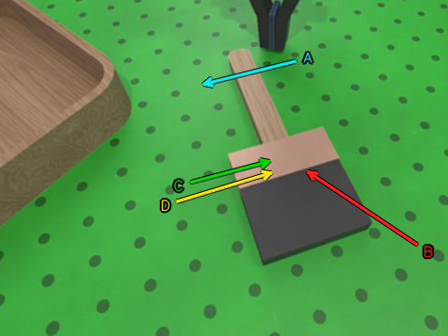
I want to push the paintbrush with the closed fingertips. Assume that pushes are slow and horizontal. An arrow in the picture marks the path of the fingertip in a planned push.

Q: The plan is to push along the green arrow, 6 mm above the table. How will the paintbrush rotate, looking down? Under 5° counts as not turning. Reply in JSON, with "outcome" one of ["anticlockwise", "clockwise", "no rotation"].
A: {"outcome": "no rotation"}
